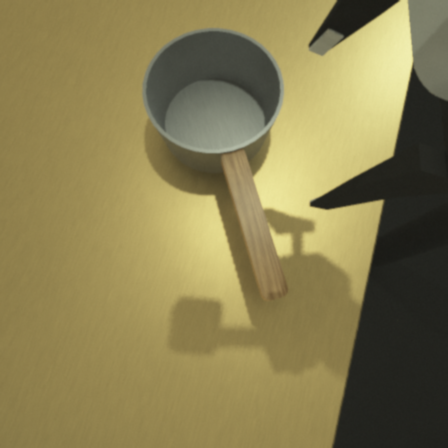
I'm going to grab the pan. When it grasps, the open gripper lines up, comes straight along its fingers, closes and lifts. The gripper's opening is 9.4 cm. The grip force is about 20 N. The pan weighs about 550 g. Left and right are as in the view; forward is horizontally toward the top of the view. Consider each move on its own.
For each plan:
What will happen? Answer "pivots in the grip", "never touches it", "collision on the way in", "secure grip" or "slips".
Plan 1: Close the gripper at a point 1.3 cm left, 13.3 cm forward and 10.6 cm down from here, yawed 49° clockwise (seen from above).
never touches it
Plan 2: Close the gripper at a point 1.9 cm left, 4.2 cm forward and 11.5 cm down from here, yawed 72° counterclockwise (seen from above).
pivots in the grip
